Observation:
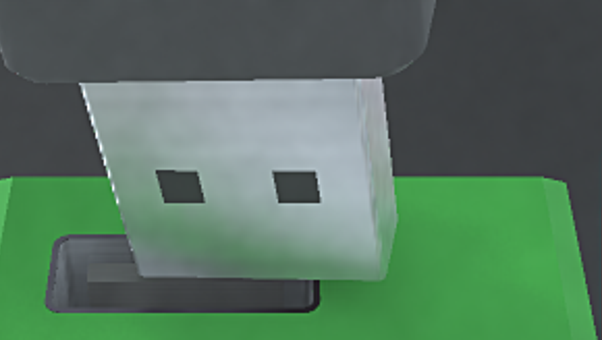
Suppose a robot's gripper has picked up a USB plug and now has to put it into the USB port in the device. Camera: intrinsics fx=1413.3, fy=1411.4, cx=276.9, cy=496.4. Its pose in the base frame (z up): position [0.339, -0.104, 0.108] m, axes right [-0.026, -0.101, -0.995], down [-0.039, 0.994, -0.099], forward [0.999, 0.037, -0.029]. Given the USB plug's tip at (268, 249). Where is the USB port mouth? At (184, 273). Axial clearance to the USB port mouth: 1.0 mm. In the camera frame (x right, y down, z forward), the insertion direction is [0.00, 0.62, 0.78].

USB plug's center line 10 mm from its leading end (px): (231, 72)
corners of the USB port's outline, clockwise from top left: (60, 239), (311, 239), (313, 308), (50, 308)
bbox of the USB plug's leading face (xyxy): [137, 217, 399, 284]
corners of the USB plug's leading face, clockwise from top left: (160, 217), (399, 219), (385, 284), (137, 279)
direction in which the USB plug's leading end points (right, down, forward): [0.15, 0.62, 0.77]
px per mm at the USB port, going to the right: 20.8
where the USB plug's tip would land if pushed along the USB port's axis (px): (268, 265)
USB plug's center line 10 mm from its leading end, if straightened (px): (267, 69)
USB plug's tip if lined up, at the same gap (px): (183, 257)
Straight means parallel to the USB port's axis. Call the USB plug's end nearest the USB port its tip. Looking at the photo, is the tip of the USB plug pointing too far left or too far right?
It's pointing too far right.
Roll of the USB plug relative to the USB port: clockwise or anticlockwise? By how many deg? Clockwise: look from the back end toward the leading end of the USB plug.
clockwise, 11°
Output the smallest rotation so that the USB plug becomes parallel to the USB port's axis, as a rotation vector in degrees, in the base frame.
[6, -7, 1]
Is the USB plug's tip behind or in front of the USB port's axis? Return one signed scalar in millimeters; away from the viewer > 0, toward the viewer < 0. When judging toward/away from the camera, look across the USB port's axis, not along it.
0.3
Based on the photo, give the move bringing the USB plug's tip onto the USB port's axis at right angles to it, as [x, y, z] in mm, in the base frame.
[-0.2, 0.8, 4.0]
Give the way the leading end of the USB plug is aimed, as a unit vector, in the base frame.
[0.74, 0.63, -0.24]
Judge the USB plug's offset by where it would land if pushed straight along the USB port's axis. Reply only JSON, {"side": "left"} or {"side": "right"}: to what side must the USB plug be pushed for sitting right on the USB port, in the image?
{"side": "left"}
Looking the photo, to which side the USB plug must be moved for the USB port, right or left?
Left
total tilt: 9°
